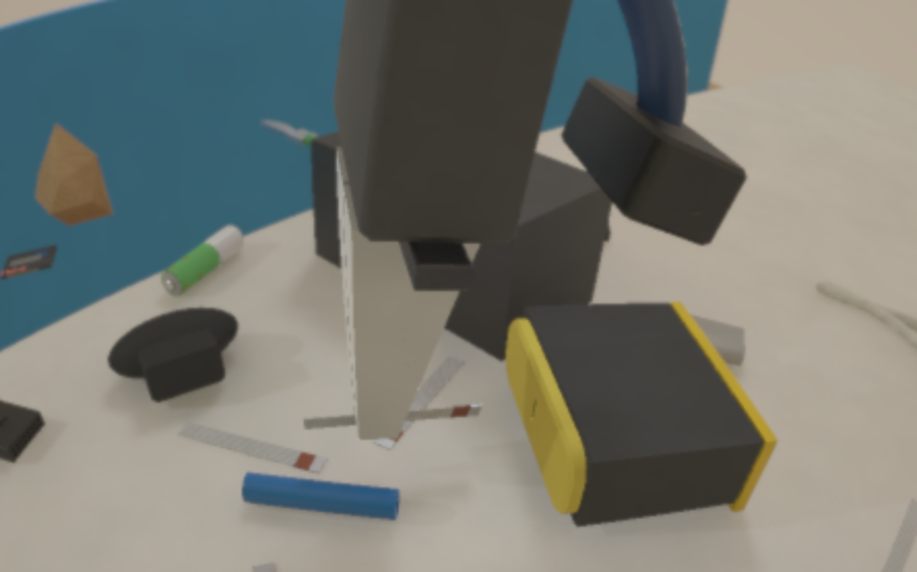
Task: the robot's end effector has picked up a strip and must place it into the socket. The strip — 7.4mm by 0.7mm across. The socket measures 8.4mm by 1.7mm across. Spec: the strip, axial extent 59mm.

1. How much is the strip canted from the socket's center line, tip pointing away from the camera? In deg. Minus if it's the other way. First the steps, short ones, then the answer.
If it were straight, the strip would be seen about 79° from end-on
It's seen about 74° from end-on
Its rear end leans 79 - 74 = 5° nearer to the camera, so its tip points further from the camera
Answer: 5
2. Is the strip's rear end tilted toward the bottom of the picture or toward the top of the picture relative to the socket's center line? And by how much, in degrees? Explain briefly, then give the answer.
Tip at [480, 409]
50 mm back along its center line: [332, 421]
If it were straight, that would be at [331, 422]
The difference has a component of 0.4 px toward the top of the picture
At about 3.08 px/mm, that's 0.4 / 3.08 = 0.1 mm
Its rear end leans asin(0.1 / 50) = 0° that way
Answer: 0°
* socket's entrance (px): [533, 409]
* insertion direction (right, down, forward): [0.96, -0.08, 0.27]
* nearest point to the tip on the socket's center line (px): [481, 413]
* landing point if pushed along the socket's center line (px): [531, 405]
